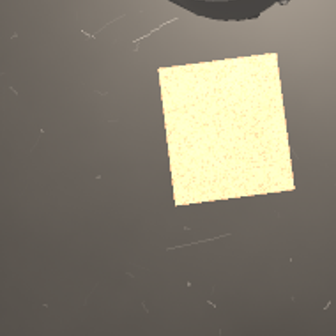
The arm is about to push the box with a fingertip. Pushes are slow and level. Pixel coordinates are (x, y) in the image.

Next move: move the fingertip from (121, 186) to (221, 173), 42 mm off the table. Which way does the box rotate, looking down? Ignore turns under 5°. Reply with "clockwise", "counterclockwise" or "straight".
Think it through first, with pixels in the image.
In the image, it goes mostly right.
The center of mass is at (232, 126).
The push's line passes below the center of mass.
Pushing right, below the center of mass, turns it counterclockwise.
Answer: counterclockwise
